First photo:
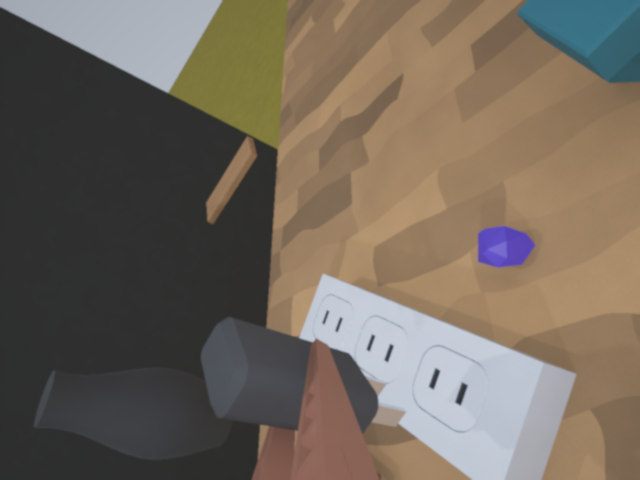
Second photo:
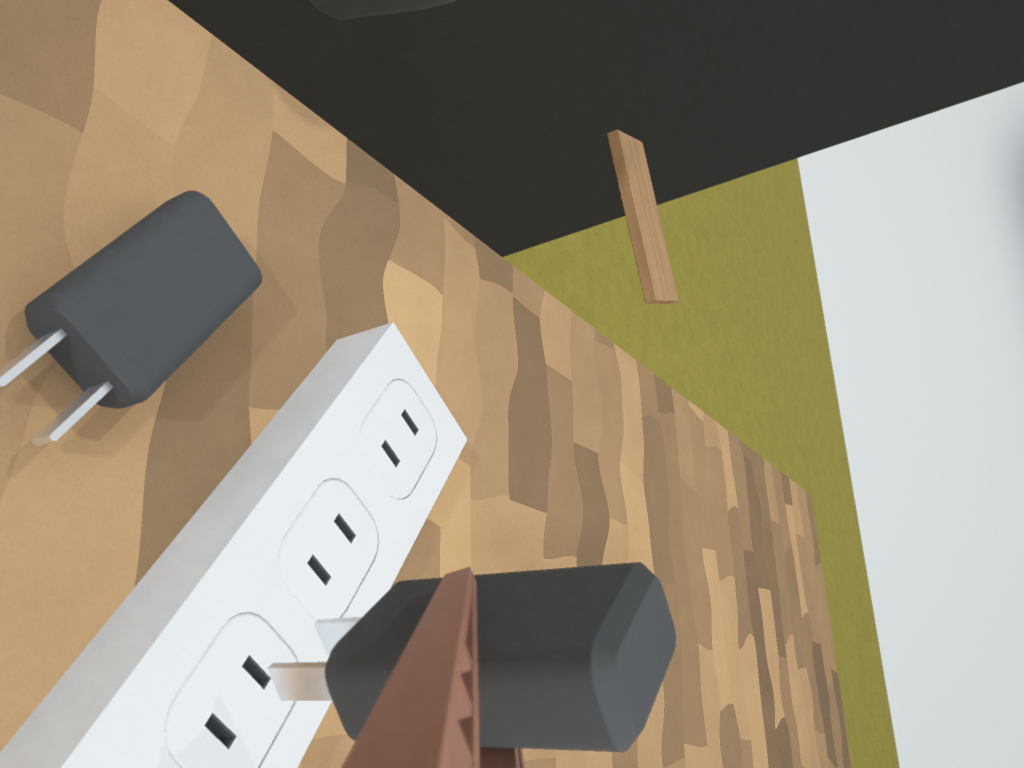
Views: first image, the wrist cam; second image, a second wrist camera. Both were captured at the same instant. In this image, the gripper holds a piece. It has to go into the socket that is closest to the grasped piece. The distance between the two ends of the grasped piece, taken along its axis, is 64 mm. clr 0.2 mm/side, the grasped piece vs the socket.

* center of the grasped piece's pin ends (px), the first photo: [390, 403]
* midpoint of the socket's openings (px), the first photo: [447, 386]
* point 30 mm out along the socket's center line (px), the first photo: [388, 372]
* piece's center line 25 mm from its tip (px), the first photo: [333, 389]
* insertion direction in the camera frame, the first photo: [0.79, 0.32, 0.52]
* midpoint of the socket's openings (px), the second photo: [239, 700]
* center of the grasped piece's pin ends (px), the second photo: [298, 658]
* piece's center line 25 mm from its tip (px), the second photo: [415, 655]
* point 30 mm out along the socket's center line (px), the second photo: [357, 698]
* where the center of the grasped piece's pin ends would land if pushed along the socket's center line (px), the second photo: [210, 663]
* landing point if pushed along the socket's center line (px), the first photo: [436, 411]
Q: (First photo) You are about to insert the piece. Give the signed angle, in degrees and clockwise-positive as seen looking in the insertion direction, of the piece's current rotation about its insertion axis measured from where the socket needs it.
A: +18°
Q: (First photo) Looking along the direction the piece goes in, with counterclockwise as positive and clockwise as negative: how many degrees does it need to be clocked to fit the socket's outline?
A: 18°
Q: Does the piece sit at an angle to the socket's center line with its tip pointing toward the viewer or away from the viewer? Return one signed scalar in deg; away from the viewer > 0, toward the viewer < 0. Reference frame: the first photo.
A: 1
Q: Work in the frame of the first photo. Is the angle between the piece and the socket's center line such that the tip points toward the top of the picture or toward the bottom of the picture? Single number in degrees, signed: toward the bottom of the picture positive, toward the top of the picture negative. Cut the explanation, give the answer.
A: 2
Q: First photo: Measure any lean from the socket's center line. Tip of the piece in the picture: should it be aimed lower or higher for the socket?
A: higher
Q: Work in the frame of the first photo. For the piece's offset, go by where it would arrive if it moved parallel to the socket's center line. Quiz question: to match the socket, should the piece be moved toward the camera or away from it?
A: Toward it
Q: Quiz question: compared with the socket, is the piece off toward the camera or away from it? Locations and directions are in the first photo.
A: Away from it
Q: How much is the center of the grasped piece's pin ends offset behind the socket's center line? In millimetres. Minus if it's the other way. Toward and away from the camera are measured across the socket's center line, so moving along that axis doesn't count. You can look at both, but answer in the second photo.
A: -7.4
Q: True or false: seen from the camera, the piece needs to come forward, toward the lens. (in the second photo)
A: False
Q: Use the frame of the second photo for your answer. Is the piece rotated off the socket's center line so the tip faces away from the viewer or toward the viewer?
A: toward
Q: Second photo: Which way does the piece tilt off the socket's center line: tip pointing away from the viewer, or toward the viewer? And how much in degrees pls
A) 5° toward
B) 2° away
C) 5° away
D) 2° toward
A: D
